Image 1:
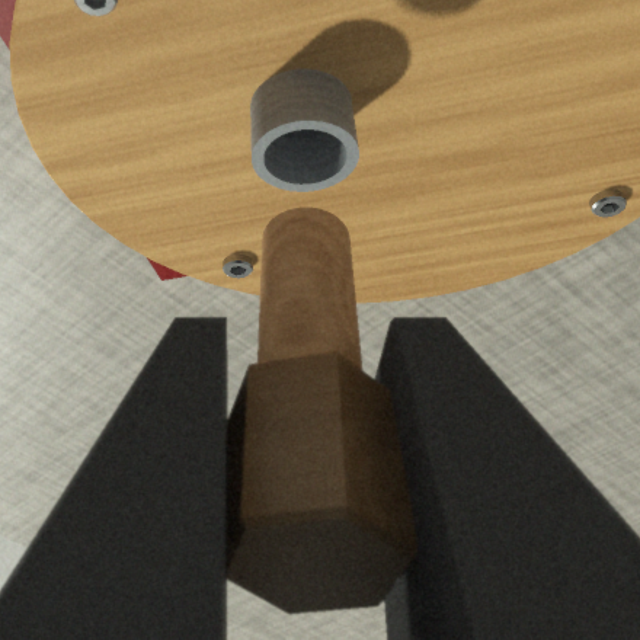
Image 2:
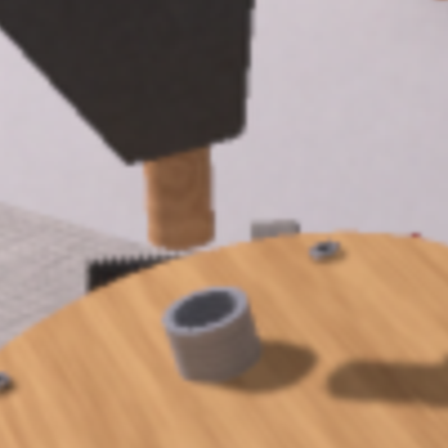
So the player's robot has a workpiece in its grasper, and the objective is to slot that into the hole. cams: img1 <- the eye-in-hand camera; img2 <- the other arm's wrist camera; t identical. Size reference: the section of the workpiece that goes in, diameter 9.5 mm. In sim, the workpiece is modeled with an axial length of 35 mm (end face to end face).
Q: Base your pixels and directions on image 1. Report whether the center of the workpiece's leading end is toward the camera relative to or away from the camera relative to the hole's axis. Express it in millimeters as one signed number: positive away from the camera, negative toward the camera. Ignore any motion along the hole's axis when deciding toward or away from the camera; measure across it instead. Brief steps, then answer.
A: Image 1: tip at [305, 241], hole at [305, 157]
Image 2: tip at [181, 236], hole at [204, 309]
Let g be the gap along the axis, d the offset away from image 1's camera, and s the offset to the right in image 1
s ≈ -0.7 mm
In image 1 it looks 8.9 mm out along the axis: 0.75 g + 0.66 d = 8.9
In image 2 it looks 0.0 mm across the axis (right is positive): -1.0 d - 0.01 s = 0.0
Solving: g = 11.9 mm, d = 0.0 mm
Answer: 0.0
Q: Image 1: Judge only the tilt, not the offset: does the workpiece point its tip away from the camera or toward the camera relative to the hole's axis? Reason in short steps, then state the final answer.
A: If it were straight, the workpiece would be seen about 55° from end-on
It's seen about 42° from end-on
Its tail end leans 55 - 42 = 13° toward the camera, so its tip points away from the camera
Answer: Away
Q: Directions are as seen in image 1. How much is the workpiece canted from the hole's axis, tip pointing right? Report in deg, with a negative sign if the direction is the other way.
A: 2
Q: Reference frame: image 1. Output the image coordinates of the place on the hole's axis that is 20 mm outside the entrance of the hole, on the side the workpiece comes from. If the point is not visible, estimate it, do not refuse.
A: [317, 307]
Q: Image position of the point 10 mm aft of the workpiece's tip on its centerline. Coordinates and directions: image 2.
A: [178, 171]
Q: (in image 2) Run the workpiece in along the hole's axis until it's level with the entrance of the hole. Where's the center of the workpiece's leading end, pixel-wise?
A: [203, 307]
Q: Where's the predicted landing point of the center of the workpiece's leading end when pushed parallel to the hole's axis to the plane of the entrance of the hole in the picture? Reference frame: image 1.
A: [299, 158]
